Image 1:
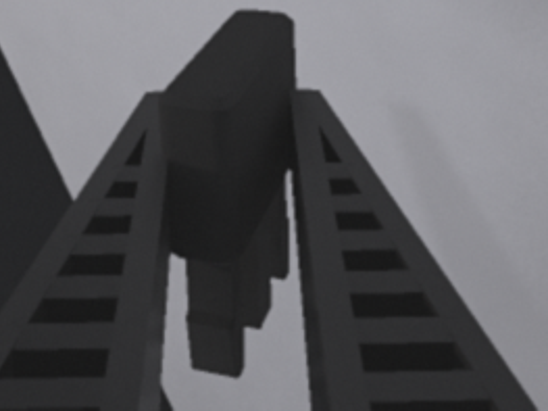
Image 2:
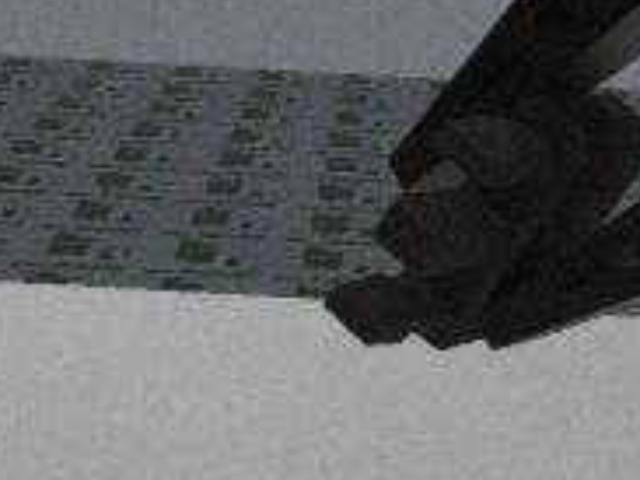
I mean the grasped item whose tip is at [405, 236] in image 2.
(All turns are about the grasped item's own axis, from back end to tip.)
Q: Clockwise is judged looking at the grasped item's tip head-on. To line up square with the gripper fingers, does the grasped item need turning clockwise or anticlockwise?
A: clockwise
